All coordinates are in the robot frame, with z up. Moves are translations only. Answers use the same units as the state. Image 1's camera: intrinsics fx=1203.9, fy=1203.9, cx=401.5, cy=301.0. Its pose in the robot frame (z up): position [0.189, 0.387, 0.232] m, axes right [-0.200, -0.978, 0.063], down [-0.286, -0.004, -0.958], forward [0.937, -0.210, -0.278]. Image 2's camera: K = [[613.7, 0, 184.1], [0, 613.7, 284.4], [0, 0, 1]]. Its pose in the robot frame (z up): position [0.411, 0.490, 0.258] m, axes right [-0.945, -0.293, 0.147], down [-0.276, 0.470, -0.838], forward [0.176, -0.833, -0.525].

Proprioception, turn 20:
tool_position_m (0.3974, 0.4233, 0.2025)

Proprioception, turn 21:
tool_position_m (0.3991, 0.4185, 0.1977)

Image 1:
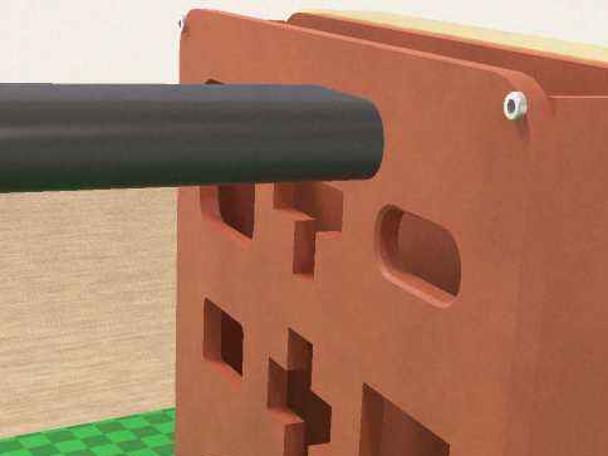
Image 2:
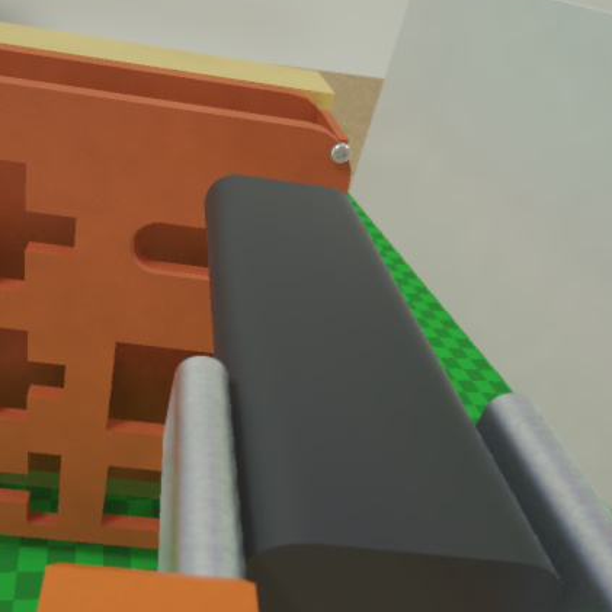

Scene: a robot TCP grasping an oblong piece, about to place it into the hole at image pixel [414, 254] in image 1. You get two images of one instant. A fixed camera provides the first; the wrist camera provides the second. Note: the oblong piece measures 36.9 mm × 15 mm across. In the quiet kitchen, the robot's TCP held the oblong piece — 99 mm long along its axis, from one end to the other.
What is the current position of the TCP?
(0.3991, 0.4185, 0.1977)
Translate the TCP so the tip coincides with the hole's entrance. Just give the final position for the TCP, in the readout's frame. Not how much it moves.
(0.4224, 0.3964, 0.1671)
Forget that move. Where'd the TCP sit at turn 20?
(0.3974, 0.4233, 0.2025)
